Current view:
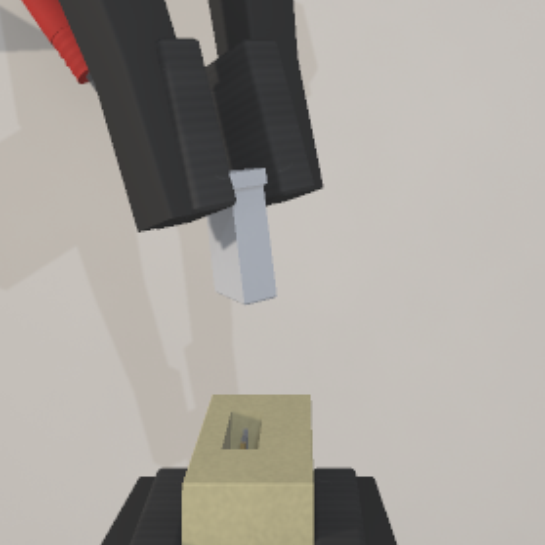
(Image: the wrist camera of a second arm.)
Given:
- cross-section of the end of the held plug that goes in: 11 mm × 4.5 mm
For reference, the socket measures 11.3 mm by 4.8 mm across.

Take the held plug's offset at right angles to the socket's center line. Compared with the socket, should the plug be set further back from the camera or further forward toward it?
Further back
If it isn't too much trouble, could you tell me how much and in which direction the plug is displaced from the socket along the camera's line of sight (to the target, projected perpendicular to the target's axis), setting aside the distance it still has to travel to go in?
6 mm toward the camera
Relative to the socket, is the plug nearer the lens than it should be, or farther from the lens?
Nearer
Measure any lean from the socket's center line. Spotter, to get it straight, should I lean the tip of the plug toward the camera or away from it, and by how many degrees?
Away from the camera, 2°
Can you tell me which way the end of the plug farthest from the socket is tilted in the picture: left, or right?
Left
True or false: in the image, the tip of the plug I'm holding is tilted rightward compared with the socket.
True
